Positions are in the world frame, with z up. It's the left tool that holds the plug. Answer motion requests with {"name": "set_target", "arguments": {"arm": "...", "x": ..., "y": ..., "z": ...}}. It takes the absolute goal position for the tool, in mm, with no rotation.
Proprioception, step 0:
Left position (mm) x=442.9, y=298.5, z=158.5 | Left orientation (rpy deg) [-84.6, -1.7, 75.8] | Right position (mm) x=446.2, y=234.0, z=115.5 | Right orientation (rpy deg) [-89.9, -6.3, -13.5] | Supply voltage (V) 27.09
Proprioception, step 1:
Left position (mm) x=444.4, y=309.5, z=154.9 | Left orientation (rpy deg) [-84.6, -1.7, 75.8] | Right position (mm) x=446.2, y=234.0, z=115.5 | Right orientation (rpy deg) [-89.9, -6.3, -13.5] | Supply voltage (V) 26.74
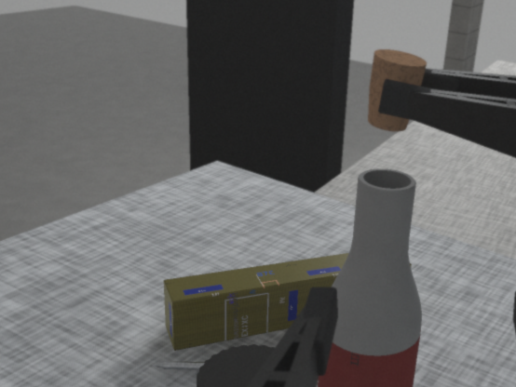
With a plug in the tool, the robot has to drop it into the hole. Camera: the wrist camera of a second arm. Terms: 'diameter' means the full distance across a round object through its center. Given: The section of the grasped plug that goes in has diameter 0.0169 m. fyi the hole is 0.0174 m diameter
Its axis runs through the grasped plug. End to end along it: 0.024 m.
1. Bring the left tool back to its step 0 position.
{"name": "set_target", "arguments": {"arm": "left", "x": 442.9, "y": 298.5, "z": 158.5}}
